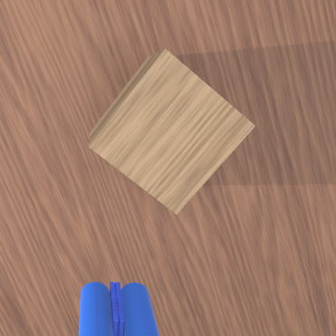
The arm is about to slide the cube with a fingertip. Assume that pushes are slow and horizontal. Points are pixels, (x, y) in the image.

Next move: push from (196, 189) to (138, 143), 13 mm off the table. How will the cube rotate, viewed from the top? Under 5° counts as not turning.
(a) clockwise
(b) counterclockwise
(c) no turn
a
